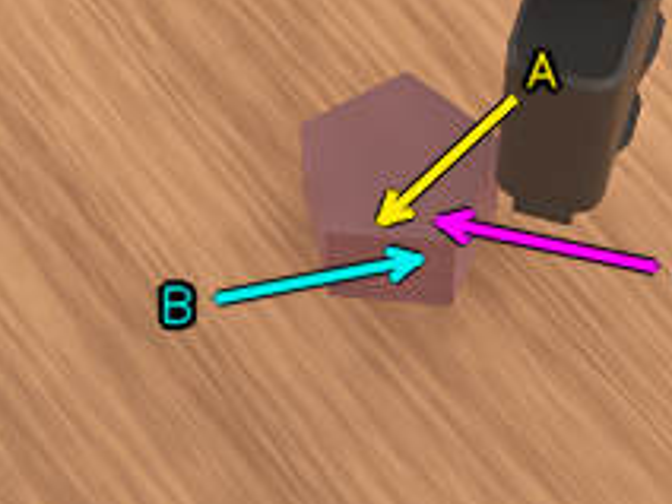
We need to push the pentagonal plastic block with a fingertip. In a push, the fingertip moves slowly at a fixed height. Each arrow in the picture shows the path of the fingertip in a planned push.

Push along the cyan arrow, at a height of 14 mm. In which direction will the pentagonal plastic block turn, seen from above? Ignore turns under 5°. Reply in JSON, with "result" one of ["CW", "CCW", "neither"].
{"result": "CCW"}

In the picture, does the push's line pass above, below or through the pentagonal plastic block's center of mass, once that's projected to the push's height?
Below it

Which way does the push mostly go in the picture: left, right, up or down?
right

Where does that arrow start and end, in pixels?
From (219, 298) to (417, 259)
